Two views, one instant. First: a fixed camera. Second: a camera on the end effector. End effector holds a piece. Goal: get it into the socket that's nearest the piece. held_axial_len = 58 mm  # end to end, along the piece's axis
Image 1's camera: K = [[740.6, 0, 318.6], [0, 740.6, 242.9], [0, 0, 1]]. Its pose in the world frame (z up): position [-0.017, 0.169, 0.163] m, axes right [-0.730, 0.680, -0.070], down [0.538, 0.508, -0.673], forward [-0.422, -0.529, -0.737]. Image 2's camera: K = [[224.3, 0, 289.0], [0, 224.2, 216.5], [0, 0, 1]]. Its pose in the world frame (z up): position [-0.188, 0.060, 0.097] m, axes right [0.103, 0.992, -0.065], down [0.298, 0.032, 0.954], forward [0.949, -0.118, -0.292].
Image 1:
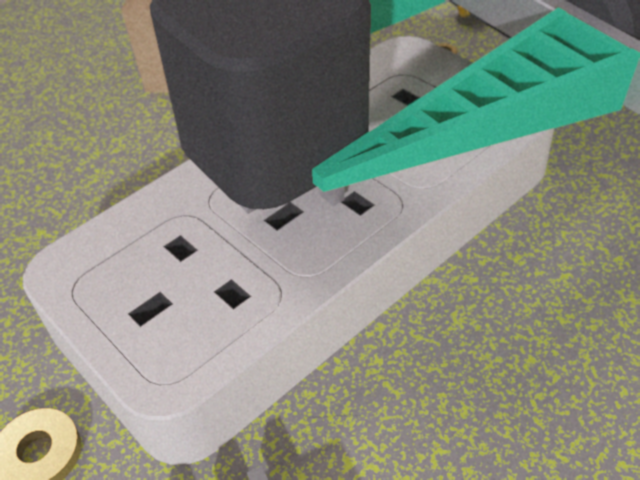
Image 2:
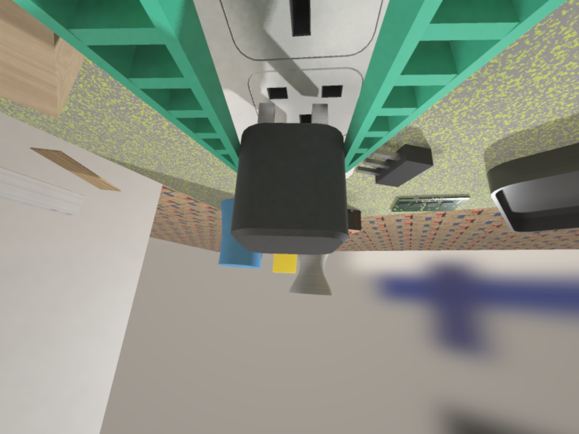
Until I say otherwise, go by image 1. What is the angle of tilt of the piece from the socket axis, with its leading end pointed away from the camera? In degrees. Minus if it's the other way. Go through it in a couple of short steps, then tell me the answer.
Leading end at (279, 191)
50 mm back along its center line: (261, 31)
If it were straight, that would be at (254, 29)
The difference has a component of 2.7 px closer to the camera
At about 2.42 px/mm, that's 2.7 / 2.42 = 1.1 mm
Its rear end leans asin(1.1 / 50) = 1° that way, so its leading end points farther from the camera
Answer: 1

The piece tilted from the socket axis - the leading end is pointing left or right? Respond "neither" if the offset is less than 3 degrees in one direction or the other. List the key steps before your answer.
Leading end at (279, 191)
50 mm back along its center line: (261, 31)
If it were straight, that would be at (254, 29)
The difference has a component of 7.1 px right
At about 4.5 px/mm, that's 7.1 / 4.5 = 1.6 mm
Its rear end leans asin(1.6 / 50) = 2° that way, so its leading end points left
Answer: neither

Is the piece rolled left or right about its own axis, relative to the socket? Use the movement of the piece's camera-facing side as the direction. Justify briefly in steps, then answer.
Across its leading end, its midline runs from (244, 211) to (312, 173)
Matched to the socket, that would run from (246, 213) to (310, 171)
So it's rolled about 5° left
Answer: left

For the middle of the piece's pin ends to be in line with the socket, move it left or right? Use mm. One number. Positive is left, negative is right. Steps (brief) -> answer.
Leading end at (279, 191), socket at (304, 201)
Gap along the axis ≈ 3.0 mm
Pushed straight in, it lands at (280, 199)
Its miss has a component of 23.5 px left
Scale that way ≈ 3.64 px/mm
Offset = 23.5 / 3.64 = 6.5 mm
Answer: -6.5

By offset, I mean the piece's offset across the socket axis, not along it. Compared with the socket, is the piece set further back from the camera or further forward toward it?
Further back

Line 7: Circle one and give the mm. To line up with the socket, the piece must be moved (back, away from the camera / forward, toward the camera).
Forward, toward the camera, 2.1 mm
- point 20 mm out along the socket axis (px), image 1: (297, 145)
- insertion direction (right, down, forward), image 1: [0.07, 0.67, 0.74]
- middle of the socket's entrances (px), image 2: (305, 110)
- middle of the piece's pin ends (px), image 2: (293, 122)
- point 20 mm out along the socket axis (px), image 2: (303, 148)
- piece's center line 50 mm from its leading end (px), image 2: (290, 226)
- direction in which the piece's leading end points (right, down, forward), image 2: [0.03, -0.95, 0.31]
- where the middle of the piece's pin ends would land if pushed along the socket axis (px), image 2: (293, 116)

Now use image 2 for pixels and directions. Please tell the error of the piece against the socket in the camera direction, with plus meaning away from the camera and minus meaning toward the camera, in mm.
+4.5 mm
